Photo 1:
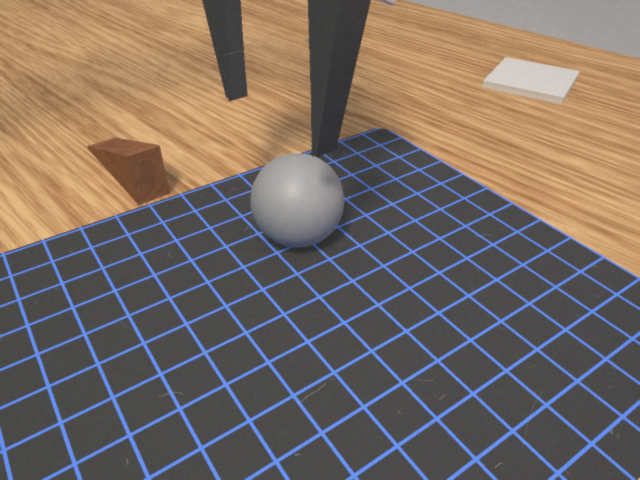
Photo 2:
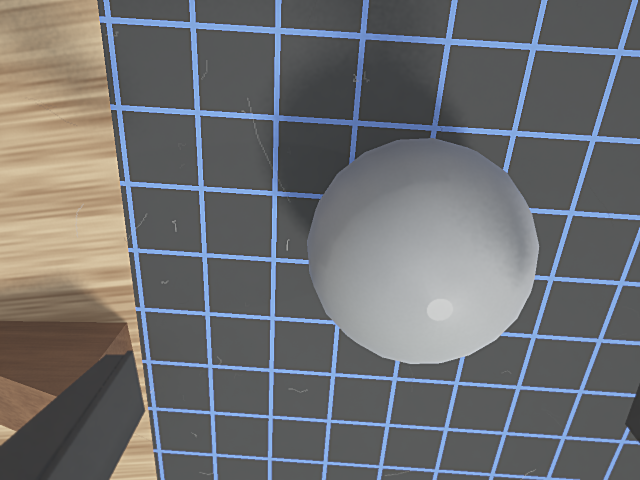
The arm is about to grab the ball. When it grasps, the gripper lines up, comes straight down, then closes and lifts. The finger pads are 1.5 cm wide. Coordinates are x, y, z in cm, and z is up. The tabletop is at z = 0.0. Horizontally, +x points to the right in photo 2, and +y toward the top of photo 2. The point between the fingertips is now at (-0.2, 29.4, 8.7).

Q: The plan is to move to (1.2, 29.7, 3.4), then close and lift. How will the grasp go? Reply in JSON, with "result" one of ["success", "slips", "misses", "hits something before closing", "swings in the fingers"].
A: {"result": "success"}
